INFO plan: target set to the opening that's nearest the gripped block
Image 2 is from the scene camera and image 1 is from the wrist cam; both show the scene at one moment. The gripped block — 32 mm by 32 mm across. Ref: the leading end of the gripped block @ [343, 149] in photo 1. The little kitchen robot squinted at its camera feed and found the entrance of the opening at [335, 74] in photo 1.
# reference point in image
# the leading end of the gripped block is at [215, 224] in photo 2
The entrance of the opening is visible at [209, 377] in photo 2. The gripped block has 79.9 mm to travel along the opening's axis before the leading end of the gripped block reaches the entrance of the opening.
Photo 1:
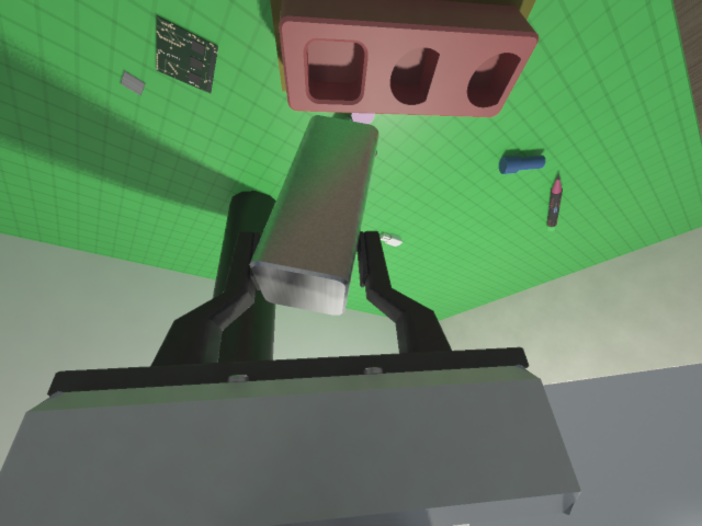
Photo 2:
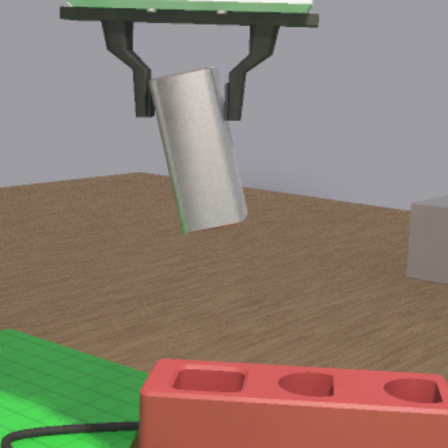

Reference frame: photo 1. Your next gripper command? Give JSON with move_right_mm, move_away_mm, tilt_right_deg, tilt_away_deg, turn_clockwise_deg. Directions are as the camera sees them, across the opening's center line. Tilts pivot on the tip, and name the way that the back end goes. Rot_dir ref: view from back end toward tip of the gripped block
{"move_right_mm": -1.2, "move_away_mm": 7.4, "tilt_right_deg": 14, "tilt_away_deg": 2, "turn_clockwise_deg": 0}
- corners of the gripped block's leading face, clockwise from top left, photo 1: [311, 114], [378, 126], [369, 178], [313, 167]
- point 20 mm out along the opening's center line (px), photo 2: [210, 340]
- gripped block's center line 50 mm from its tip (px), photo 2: [195, 128]
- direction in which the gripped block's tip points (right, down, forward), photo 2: [0.20, 0.97, 0.14]
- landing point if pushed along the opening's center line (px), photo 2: [211, 373]
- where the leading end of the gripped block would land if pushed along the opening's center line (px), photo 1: [336, 62]
